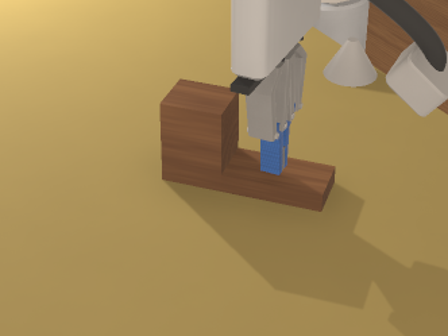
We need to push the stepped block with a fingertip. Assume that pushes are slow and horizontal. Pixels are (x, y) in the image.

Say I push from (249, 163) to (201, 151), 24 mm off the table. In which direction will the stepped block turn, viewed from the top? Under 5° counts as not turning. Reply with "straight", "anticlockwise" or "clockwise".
clockwise
